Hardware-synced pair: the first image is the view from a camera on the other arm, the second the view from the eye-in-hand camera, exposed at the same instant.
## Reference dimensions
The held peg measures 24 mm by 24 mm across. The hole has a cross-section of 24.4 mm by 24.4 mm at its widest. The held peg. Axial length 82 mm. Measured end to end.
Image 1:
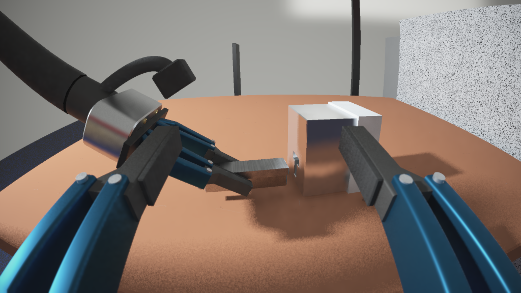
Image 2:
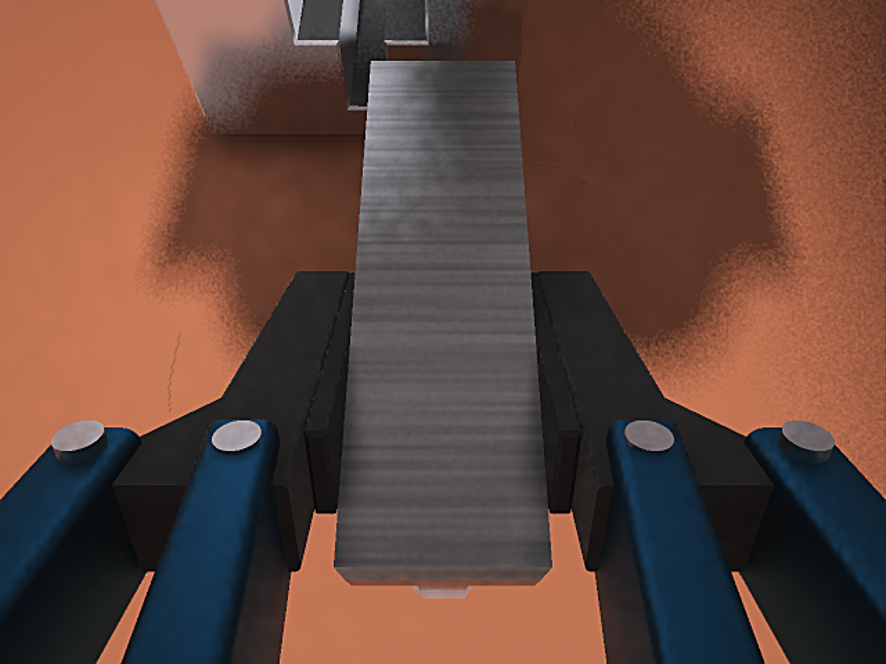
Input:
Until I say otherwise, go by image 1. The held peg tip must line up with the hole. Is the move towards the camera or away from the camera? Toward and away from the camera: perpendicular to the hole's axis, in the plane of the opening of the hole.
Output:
Away

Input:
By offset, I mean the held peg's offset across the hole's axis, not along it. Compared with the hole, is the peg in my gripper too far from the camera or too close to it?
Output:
It's too close to the camera.

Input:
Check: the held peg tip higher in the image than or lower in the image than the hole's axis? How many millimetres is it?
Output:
7.1 mm lower

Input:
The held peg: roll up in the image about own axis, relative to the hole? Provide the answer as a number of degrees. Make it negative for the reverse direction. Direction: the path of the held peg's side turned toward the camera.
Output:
0

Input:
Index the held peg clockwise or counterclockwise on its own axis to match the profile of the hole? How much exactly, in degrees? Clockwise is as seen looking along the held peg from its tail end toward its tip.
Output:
0°

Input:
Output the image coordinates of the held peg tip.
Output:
[286, 173]

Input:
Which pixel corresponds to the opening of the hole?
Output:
[295, 165]

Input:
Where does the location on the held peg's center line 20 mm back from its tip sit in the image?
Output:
[266, 174]

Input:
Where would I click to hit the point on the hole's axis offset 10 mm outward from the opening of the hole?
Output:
[286, 166]

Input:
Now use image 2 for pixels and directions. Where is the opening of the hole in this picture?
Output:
[363, 59]

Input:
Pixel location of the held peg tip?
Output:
[443, 110]

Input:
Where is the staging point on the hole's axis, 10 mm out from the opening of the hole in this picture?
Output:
[360, 96]

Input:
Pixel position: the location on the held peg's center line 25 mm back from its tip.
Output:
[443, 220]

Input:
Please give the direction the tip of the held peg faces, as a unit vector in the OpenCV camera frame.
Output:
[0.00, -0.89, 0.46]

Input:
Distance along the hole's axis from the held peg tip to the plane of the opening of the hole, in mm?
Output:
13.8 mm

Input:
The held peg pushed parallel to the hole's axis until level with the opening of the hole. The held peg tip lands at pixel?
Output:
[443, 59]

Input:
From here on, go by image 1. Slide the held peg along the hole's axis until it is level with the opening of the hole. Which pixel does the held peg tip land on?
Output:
[299, 171]
